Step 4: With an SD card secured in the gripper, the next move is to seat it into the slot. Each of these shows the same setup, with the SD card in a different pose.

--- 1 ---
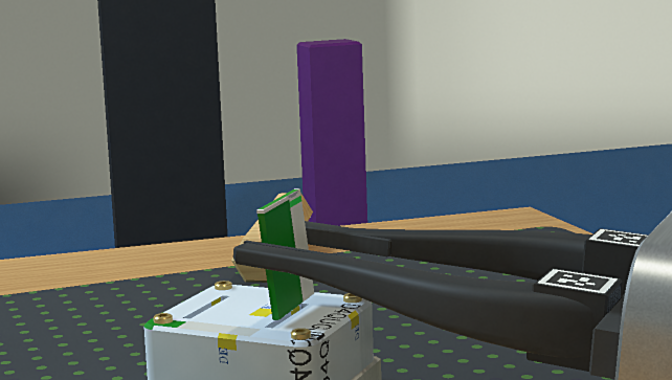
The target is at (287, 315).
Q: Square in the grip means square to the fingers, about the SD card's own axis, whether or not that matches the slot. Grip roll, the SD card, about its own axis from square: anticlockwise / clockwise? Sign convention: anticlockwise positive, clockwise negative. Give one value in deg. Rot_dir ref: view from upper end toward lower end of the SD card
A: -0.4

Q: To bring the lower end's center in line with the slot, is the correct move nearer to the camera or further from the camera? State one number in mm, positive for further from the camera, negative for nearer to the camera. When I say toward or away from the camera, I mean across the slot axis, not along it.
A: 1.1

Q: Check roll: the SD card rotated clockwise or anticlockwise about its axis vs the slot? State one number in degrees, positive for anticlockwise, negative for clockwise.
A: 0.0

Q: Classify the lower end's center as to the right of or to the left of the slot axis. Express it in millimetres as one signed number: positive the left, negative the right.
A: -2.0
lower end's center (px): (294, 306)
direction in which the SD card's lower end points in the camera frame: [0.14, 0.97, 0.18]
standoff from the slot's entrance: 2.8 mm

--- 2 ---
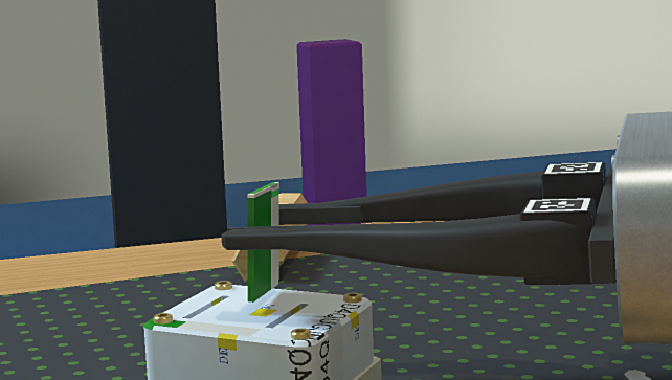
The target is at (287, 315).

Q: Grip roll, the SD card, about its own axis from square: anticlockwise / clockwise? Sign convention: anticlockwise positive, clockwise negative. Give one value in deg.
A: 0.0

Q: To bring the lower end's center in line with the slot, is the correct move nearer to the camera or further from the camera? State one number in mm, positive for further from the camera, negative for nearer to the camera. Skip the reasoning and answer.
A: -14.4

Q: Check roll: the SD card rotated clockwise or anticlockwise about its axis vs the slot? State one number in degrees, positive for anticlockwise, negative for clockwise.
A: 8.8

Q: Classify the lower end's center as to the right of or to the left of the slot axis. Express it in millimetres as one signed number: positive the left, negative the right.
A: 6.8
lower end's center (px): (263, 293)
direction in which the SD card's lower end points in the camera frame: [0.00, 0.99, 0.14]
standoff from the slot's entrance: 2.8 mm

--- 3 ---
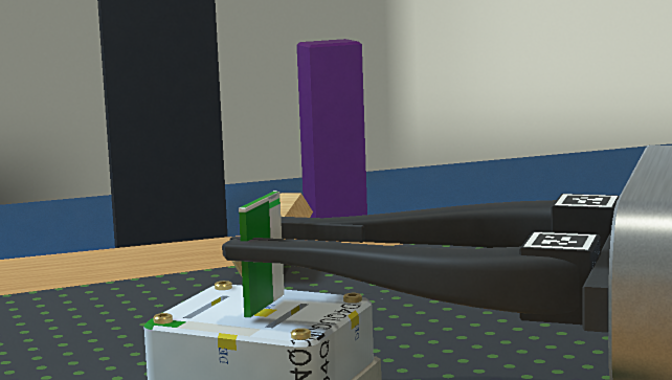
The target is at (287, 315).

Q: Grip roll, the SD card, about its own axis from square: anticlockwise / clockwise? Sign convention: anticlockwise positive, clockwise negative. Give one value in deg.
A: -2.6

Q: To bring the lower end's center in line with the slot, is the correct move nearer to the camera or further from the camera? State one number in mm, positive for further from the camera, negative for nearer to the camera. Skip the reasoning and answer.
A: -5.2

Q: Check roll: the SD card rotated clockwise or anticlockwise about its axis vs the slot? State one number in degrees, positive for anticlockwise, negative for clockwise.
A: 2.4

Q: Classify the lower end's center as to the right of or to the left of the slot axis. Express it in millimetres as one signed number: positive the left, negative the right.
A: 6.5
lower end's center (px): (264, 306)
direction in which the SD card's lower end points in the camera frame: [0.05, 0.98, 0.18]
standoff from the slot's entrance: 1.5 mm

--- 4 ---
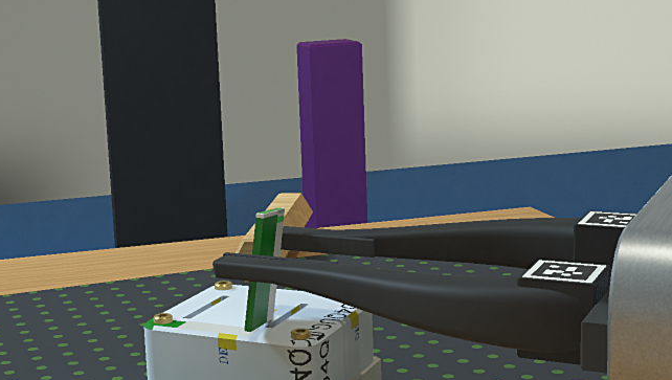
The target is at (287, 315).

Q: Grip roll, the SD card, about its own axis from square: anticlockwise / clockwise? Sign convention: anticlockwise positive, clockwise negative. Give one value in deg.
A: 11.5

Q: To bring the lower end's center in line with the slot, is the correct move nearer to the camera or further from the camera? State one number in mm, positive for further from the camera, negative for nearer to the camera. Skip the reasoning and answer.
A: 14.4

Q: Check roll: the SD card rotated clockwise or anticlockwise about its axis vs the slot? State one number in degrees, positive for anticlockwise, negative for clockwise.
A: 12.0

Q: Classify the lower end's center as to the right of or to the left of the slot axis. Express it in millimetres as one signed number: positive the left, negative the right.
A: 8.1
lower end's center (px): (259, 324)
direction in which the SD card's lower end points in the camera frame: [-0.10, 0.99, 0.07]
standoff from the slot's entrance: 2.0 mm

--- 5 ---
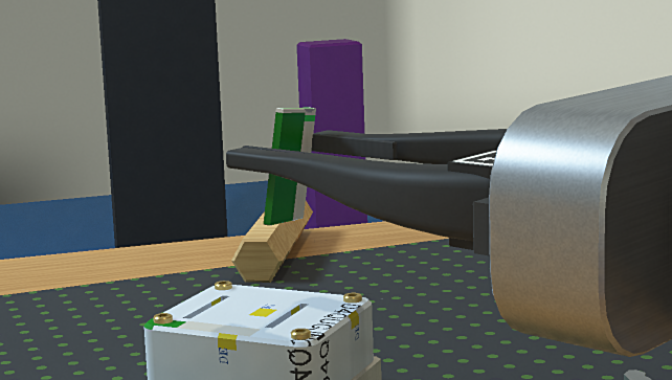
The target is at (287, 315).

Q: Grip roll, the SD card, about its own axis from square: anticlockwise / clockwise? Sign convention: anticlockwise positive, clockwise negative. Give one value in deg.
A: 20.8

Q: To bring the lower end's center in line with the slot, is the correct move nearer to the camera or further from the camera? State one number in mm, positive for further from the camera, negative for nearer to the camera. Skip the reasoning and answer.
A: 5.5

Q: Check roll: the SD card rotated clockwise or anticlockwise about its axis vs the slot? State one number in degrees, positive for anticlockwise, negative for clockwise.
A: 2.5

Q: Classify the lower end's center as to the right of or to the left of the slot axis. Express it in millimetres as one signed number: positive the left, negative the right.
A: -0.1
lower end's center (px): (283, 221)
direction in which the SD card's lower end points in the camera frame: [-0.11, 0.99, 0.11]
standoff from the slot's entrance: 29.0 mm
